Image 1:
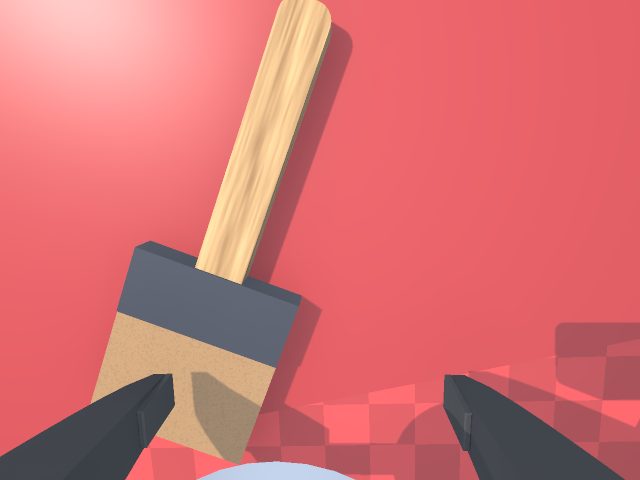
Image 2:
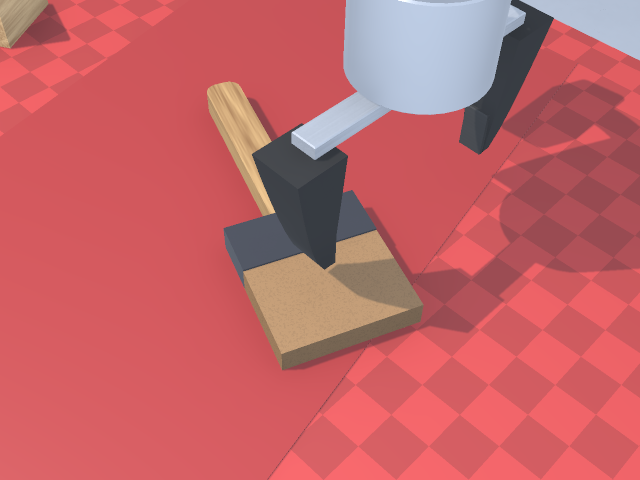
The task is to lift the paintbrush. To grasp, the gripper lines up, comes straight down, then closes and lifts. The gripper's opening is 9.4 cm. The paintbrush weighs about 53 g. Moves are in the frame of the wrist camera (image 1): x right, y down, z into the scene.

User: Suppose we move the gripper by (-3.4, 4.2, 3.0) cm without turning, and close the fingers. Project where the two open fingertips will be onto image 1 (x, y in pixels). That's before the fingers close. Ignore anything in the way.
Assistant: (119, 463) and (340, 465)

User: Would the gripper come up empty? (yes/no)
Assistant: yes

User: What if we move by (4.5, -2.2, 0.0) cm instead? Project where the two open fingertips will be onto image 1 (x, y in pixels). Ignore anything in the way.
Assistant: (300, 327) and (572, 326)

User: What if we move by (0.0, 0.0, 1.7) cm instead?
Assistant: (189, 373) and (430, 374)

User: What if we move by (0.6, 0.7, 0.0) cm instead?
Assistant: (192, 410) and (461, 411)

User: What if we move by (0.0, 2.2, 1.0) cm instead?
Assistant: (182, 436) and (433, 438)
